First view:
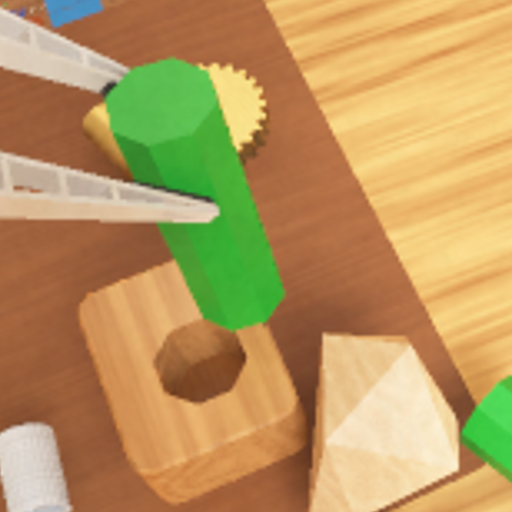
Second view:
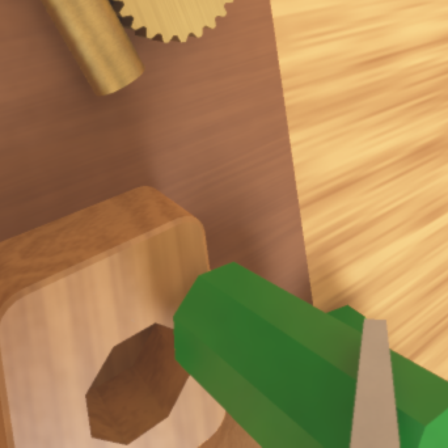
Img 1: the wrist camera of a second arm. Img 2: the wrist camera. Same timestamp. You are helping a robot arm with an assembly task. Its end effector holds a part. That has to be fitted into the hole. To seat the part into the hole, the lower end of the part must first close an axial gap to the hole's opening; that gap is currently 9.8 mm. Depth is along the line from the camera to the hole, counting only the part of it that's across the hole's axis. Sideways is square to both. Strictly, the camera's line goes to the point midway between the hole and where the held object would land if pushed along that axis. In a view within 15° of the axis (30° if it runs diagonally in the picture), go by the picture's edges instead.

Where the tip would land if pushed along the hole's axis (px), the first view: (246, 306)
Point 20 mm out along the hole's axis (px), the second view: (171, 426)
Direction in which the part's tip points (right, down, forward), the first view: [0.05, 0.51, 0.86]
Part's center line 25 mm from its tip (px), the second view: (264, 351)
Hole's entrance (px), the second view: (141, 382)
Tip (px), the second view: (219, 317)
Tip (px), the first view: (240, 292)
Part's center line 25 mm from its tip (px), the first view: (221, 246)
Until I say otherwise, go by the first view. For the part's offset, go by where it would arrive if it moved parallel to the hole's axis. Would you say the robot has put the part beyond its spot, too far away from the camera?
Yes
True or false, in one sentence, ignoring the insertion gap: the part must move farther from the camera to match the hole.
False, it must not move farther from the camera.
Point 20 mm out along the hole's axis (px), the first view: (185, 334)
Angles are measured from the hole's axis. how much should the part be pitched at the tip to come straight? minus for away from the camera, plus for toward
-6°
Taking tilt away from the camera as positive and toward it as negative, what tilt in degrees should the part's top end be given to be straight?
-6°
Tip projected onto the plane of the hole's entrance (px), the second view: (203, 302)
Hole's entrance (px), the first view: (200, 360)
